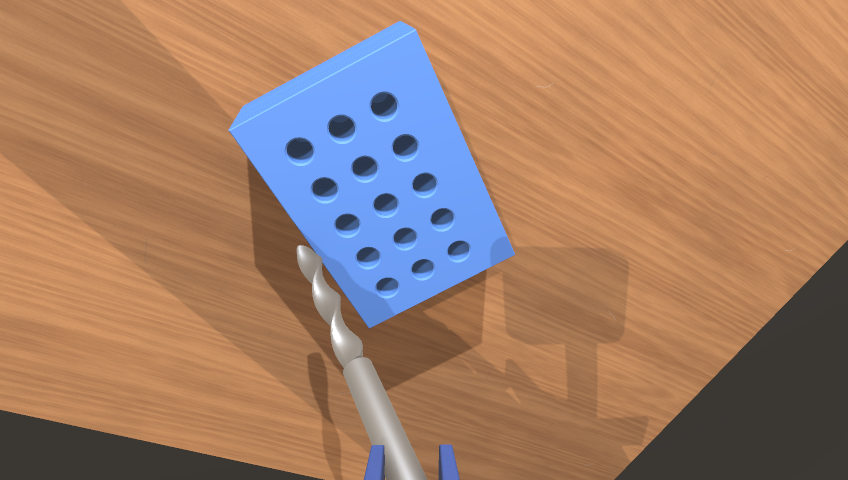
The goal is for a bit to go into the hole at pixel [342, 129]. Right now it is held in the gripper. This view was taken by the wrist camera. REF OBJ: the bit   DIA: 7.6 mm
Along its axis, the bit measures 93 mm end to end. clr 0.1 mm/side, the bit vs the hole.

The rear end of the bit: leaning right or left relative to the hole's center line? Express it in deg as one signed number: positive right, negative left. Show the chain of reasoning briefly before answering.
Leading end at (306,251)
50 mm back along its center line: (354,362)
If it were straight, that would be at (300,351)
The difference has a component of 53.8 px right
At about 4.11 px/mm, that's 53.8 / 4.11 = 13.1 mm
Its rear end leans asin(13.1 / 50) = 15° that way, so its leading end points left
Answer: 15

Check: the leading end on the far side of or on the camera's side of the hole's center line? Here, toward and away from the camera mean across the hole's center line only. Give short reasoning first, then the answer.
Leading end at (306,251), hole at (342,129)
Gap along the axis ≈ 2.4 mm
Pushed straight in, it lands at (306,248)
Its miss has a component of 118.4 px away from the camera
Scale that way ≈ 2.94 px/mm
Offset = 118.4 / 2.94 = 40.3 mm
Answer: far side

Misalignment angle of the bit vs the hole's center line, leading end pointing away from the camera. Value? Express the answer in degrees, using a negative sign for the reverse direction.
-7

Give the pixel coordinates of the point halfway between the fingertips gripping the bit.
(411,461)

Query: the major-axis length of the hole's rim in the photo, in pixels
27 px

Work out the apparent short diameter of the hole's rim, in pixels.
25 px

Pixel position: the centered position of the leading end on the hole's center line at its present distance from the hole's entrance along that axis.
(342,131)
